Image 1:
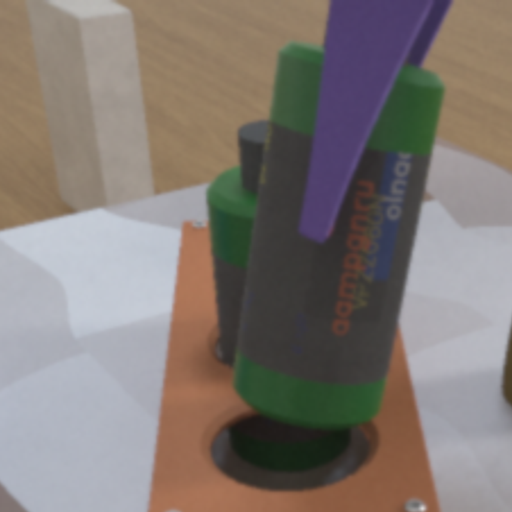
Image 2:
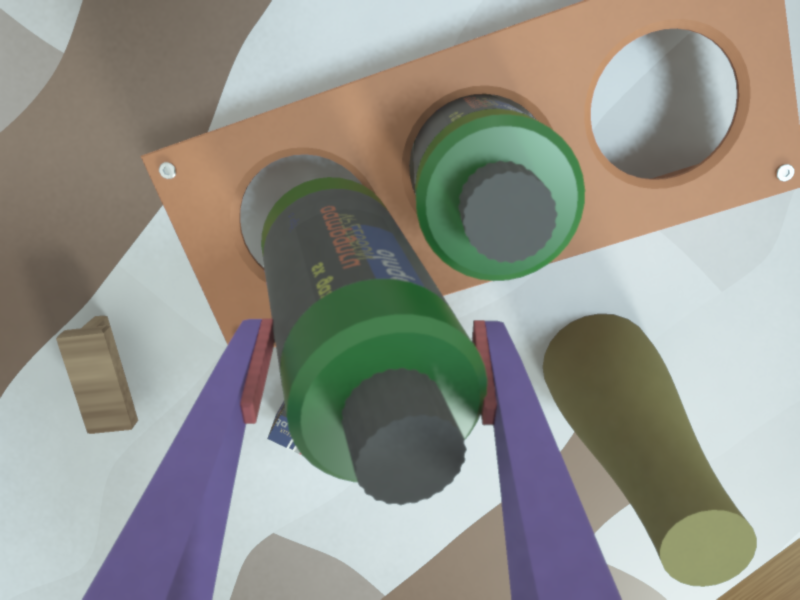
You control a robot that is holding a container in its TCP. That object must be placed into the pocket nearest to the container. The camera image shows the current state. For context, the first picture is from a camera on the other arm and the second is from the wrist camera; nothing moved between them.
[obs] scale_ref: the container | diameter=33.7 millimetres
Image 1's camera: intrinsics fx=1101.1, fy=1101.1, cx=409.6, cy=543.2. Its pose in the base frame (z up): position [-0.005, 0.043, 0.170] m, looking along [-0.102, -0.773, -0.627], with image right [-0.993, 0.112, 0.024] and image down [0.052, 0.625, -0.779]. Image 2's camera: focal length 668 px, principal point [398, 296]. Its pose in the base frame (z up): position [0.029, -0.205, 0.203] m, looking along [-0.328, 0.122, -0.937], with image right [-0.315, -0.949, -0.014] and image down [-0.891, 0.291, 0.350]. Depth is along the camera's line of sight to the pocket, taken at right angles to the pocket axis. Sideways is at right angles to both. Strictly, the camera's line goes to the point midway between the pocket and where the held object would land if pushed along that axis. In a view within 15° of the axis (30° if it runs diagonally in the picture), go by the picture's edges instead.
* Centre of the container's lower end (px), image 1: [305, 403]
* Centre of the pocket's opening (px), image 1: [290, 439]
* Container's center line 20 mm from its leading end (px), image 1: [320, 317]
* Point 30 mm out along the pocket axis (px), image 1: [284, 318]
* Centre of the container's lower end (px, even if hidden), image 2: [327, 238]
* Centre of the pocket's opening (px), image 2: [306, 224]
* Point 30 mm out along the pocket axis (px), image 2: [287, 258]
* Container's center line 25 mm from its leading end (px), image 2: [344, 281]
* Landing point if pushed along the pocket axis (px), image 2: [330, 232]
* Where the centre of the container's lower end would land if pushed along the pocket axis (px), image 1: [306, 426]

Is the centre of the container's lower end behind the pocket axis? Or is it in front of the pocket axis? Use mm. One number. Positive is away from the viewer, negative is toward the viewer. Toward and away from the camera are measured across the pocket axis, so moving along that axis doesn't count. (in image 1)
5.3

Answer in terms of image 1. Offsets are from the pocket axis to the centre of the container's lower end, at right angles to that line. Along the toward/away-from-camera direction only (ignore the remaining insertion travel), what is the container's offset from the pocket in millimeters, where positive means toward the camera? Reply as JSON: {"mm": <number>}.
{"mm": -5.3}

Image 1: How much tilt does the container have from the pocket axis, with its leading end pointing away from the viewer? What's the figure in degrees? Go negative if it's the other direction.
-12

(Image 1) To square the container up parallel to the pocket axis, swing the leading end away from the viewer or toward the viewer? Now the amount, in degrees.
12° away

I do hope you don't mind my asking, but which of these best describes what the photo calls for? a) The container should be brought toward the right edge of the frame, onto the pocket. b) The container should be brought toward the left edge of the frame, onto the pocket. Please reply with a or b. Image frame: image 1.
b

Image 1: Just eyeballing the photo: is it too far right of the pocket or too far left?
It's too far right.

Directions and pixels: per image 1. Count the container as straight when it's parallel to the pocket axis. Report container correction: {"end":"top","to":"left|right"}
{"end":"top","to":"left"}

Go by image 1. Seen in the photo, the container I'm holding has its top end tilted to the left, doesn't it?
No
